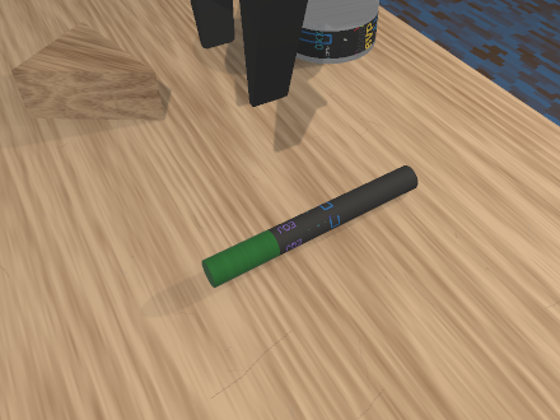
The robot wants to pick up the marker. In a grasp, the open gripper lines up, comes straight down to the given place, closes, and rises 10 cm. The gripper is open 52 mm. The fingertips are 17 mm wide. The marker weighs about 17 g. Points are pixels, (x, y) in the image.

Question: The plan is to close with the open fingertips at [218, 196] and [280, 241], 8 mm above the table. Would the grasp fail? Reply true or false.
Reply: true
